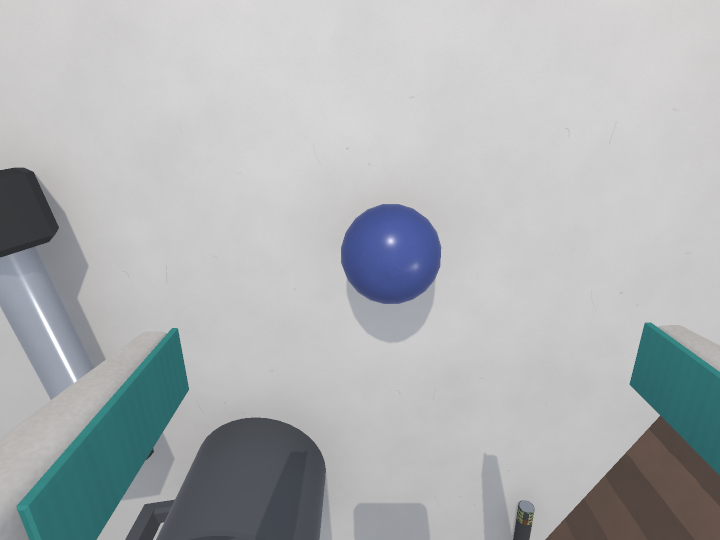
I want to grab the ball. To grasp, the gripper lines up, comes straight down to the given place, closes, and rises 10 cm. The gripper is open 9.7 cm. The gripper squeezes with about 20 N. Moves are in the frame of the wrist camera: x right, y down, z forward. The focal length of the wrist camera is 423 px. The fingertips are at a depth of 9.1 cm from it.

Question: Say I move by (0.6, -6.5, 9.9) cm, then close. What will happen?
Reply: The fingers miss it, and close on air.

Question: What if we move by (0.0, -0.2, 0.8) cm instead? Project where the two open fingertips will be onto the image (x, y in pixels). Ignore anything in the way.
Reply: (198, 342) and (612, 337)

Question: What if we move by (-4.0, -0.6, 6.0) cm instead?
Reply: (142, 307) and (414, 303)
